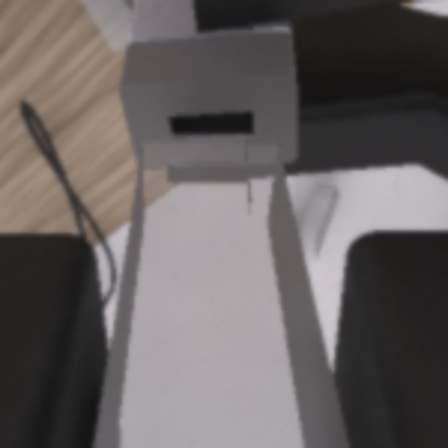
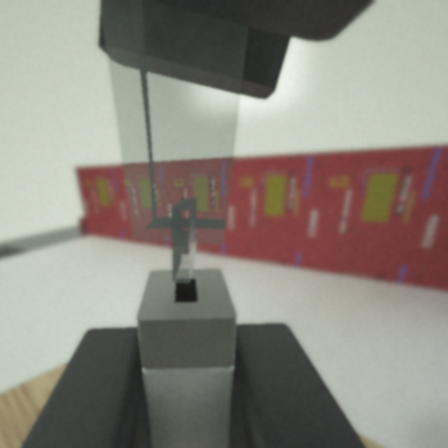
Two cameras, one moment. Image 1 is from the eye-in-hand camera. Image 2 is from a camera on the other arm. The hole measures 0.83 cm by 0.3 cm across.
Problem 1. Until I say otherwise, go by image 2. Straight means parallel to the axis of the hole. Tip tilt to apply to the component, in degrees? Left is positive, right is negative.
-2°
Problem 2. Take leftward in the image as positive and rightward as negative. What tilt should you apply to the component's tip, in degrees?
-2°
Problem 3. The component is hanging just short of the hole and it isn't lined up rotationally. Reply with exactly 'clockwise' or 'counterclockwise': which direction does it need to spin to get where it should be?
counterclockwise
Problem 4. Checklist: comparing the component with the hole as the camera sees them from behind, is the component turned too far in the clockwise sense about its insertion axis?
Yes
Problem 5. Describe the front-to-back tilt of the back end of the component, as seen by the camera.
Leaning toward the camera
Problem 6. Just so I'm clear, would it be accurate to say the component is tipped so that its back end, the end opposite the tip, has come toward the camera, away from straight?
Yes
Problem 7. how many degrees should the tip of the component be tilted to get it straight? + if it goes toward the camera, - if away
+3°
